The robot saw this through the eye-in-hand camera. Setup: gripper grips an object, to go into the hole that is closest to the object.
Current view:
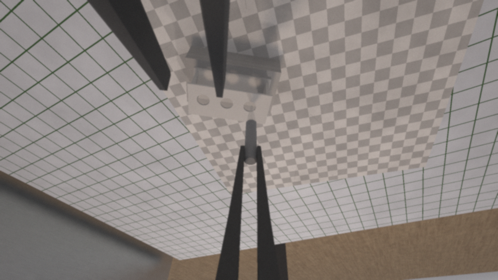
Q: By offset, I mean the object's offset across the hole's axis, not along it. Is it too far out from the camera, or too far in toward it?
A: Too far in toward the camera, 2.1 mm.
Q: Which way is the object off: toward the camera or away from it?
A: Toward the camera, 2.1 mm.
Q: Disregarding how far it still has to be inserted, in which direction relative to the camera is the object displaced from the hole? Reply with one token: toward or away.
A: toward
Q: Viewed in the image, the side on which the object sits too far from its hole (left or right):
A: Right
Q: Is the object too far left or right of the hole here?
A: right
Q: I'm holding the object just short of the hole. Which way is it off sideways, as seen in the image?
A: Right.
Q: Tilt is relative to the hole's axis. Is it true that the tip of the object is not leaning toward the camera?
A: Yes
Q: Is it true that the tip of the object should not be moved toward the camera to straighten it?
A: No
